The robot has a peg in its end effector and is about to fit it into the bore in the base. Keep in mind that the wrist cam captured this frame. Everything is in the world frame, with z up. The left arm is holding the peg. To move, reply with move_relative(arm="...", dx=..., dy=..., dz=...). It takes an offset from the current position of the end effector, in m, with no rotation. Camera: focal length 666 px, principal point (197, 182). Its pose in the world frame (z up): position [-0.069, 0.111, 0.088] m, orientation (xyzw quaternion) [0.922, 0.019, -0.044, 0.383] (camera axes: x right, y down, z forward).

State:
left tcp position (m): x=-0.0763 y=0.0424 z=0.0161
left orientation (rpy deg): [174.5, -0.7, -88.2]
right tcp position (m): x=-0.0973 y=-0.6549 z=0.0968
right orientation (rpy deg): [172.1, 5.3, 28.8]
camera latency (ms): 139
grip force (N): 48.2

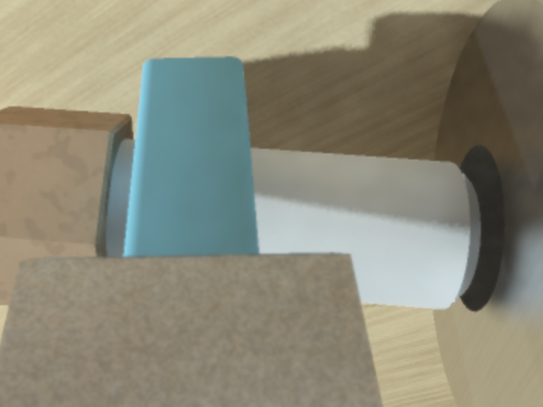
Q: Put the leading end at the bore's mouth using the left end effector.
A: move_relative(arm="left", dx=0.0014, dy=0.0021, dz=0.0001)
